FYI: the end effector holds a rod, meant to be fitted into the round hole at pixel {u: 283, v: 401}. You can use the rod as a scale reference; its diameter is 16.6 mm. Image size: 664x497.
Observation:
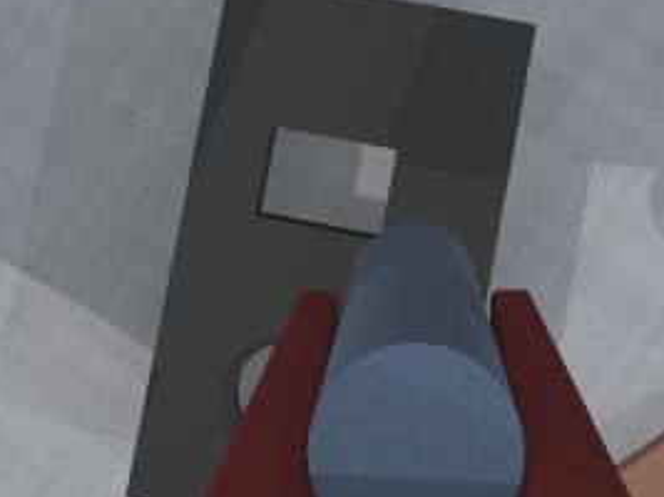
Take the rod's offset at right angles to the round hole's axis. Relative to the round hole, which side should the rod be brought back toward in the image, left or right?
Left
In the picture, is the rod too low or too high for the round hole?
It's too high in the picture.
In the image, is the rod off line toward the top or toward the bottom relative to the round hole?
Toward the top
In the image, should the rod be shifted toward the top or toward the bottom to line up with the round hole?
Toward the bottom
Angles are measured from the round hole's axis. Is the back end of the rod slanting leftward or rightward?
It slants rightward.
